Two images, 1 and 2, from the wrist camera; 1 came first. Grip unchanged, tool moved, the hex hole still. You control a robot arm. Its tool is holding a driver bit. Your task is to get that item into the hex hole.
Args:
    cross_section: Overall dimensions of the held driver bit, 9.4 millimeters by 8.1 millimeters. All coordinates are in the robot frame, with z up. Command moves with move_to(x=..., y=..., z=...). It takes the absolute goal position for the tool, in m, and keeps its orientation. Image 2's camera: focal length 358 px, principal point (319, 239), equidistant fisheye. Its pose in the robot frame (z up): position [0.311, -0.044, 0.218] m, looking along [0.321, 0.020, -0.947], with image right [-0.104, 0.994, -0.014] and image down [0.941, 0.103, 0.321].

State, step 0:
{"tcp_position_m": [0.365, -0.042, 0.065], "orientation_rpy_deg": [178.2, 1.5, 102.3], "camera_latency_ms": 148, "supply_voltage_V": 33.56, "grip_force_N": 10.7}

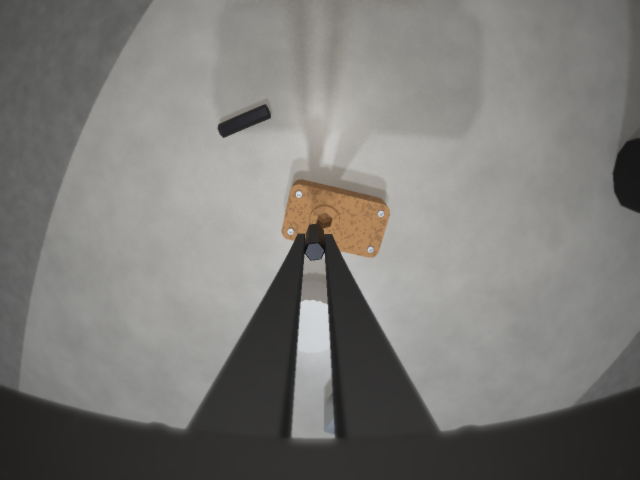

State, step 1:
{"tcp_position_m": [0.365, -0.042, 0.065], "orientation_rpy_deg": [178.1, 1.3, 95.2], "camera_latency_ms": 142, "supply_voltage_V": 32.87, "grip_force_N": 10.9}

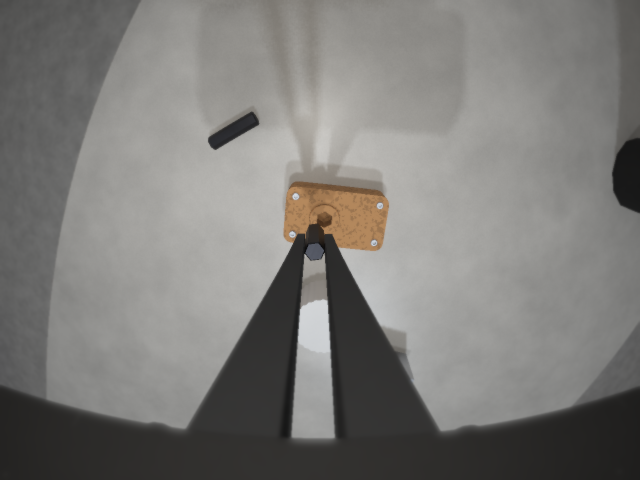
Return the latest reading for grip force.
10.9 N
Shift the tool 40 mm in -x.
move_to(x=0.325, y=-0.042, z=0.065)
